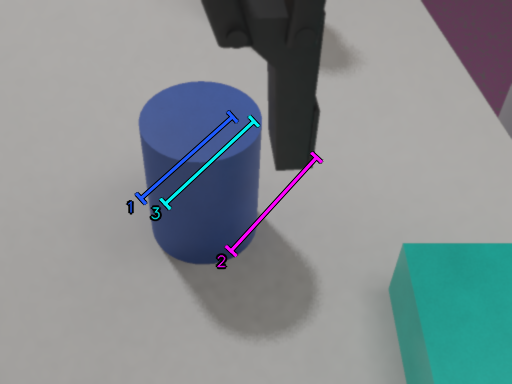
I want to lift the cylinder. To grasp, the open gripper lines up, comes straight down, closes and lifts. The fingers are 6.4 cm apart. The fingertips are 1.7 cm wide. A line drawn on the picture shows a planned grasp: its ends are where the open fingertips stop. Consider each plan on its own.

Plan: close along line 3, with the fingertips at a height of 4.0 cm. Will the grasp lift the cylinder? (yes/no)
yes

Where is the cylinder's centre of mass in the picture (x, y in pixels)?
[202, 175]

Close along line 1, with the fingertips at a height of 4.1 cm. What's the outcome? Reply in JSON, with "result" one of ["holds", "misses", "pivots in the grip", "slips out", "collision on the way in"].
{"result": "holds"}
